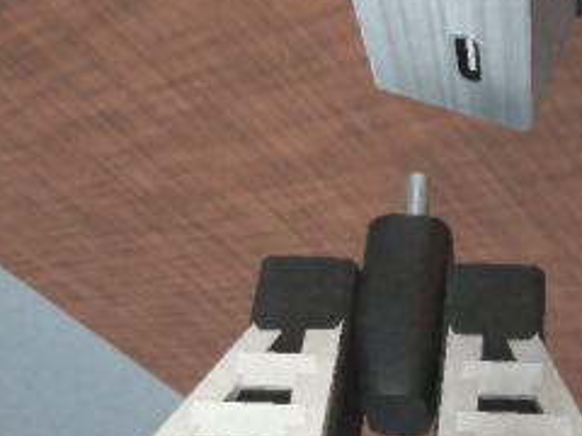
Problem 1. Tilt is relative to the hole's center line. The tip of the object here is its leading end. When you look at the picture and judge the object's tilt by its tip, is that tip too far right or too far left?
The tip is too far left.
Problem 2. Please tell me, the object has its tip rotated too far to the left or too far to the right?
Too far to the left.
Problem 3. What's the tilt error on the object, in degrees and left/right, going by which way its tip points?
13.7° left
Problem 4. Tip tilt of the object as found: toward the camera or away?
As found, the tip is tilted 14.2° away from the camera.
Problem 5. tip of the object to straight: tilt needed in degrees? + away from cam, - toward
-14.2°
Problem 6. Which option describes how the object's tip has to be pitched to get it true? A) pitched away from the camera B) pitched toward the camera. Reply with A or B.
B
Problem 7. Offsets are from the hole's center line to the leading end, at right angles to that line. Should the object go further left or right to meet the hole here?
left
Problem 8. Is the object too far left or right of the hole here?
right
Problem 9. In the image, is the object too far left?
No
